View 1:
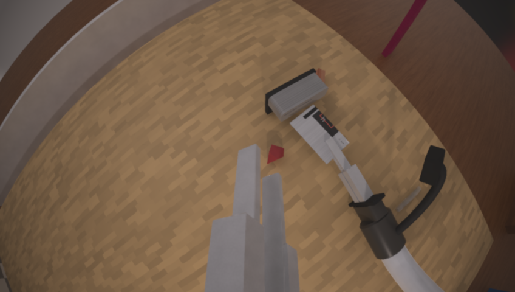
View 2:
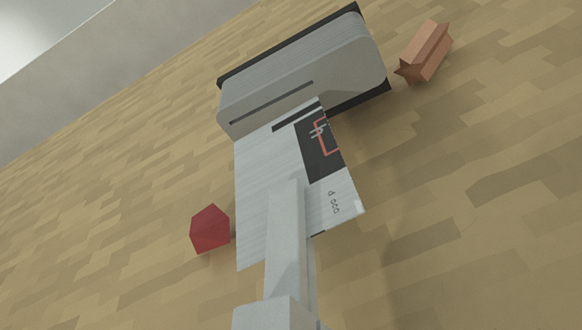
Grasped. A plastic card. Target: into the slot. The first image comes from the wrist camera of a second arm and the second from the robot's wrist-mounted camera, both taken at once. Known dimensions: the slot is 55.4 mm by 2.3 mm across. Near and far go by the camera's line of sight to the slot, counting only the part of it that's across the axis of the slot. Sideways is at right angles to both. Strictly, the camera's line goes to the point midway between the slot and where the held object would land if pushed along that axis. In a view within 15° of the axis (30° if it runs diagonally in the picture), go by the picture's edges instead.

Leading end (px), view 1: (301, 113)
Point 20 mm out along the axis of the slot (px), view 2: (269, 124)
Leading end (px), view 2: (274, 120)
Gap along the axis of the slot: 10.4 mm
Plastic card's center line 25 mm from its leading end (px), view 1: (312, 124)
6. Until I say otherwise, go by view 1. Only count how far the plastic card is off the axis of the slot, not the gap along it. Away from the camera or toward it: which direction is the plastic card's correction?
Toward the camera.
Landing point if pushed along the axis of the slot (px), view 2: (274, 109)
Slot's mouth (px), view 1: (298, 107)
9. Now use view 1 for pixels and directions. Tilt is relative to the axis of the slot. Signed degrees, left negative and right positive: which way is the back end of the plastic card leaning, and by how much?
+6°
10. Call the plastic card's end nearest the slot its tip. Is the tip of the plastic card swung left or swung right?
It's swung left.
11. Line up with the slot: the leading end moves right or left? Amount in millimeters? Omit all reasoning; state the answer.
Right, 1.8 mm
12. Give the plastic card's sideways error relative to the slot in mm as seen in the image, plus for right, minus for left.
-1.8 mm
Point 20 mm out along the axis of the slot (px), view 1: (305, 116)
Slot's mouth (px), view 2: (269, 103)
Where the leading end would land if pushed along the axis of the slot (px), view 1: (297, 108)
